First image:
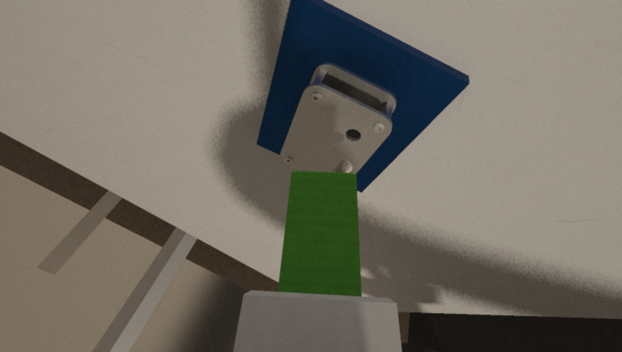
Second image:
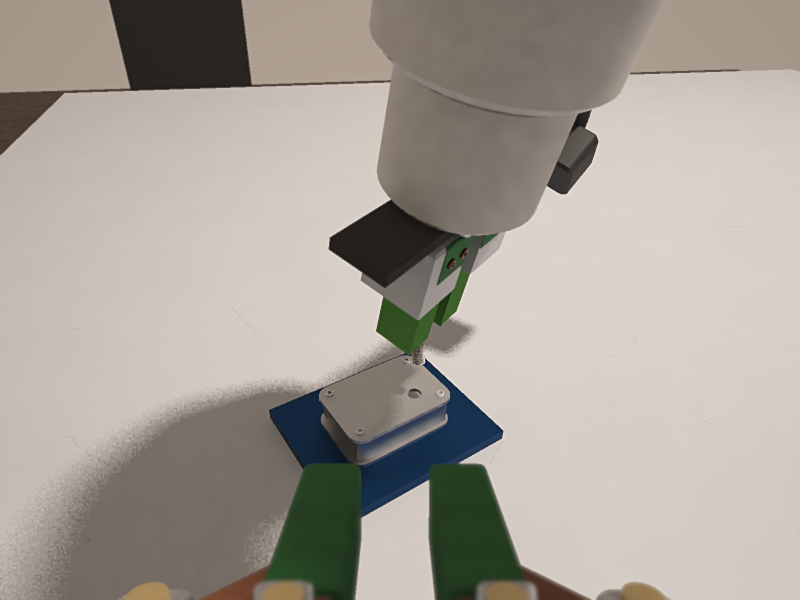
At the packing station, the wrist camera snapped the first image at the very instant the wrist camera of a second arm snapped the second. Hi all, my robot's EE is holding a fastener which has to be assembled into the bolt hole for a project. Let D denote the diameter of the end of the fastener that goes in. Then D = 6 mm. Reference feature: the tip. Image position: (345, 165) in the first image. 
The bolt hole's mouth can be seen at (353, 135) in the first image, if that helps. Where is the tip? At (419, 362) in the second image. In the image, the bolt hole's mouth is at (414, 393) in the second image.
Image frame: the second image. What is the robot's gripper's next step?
Tilt the fastener's rear end 10 deg right and 13 deg closer to the camera, pivoting on its tip. Move the fastener 1.4 mm left and 0.6 mm closer to the camera. Then guide it straight in.
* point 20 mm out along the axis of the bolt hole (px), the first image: (343, 168)
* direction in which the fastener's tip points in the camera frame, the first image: [0.53, -0.61, 0.59]
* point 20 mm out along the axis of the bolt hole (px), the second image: (416, 361)
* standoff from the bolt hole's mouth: 19.0 mm
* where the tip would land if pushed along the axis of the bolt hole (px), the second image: (417, 392)
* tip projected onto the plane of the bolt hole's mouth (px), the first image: (355, 133)
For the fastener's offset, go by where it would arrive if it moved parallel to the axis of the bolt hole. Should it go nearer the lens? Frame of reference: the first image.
No
